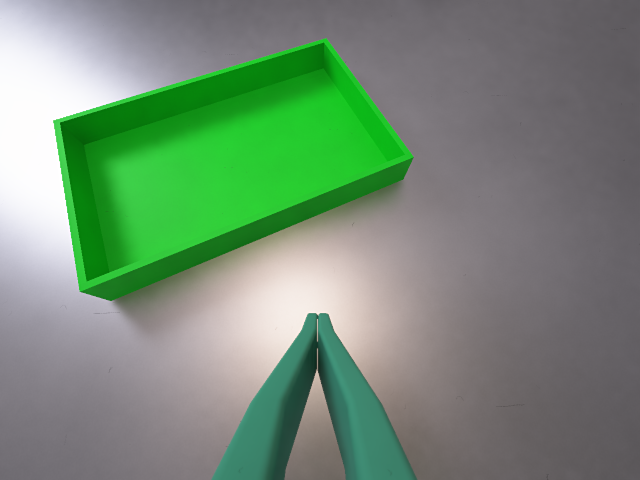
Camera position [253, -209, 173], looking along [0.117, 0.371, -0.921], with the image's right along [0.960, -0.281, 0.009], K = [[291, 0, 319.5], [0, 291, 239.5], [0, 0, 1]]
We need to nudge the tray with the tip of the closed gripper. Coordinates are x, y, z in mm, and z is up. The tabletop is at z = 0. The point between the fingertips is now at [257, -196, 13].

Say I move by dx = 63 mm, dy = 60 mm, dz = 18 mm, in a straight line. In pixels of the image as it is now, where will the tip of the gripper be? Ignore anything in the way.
[394, 192]

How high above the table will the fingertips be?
31 mm

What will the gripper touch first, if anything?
Nothing

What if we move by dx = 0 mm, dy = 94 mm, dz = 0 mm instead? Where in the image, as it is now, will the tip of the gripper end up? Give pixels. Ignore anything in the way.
[277, 187]

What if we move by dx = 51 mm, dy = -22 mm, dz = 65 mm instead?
[494, 335]
